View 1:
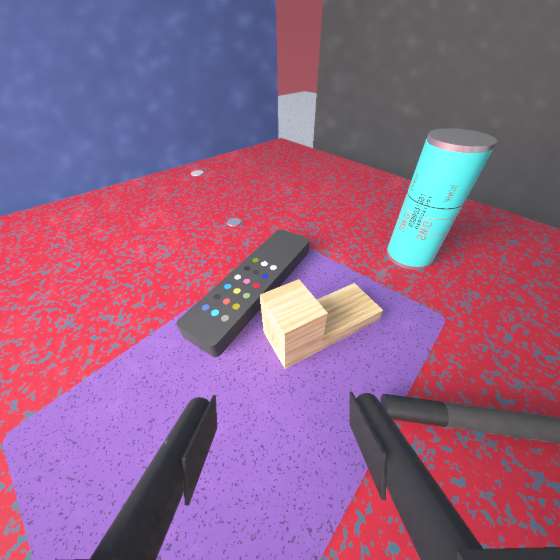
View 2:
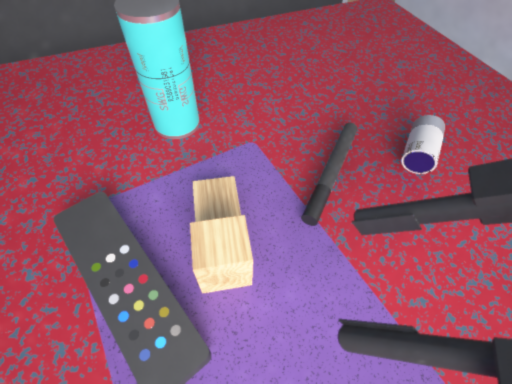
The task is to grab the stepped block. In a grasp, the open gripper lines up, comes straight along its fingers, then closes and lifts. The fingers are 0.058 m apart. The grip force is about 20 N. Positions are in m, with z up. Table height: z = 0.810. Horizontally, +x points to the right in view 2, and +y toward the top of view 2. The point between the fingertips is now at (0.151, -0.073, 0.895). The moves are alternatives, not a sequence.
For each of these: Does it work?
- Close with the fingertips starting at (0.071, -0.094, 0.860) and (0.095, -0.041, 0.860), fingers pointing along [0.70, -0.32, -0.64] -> No
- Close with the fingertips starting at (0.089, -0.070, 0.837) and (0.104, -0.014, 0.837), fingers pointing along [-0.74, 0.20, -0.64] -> No
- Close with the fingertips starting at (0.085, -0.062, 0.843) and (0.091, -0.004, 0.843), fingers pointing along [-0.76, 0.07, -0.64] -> Yes
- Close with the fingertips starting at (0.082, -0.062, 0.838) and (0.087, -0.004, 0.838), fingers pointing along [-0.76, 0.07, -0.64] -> Yes
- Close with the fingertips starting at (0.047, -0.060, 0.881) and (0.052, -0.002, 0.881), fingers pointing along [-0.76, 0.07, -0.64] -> No
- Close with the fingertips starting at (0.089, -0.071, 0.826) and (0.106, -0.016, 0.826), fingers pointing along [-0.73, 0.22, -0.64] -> No
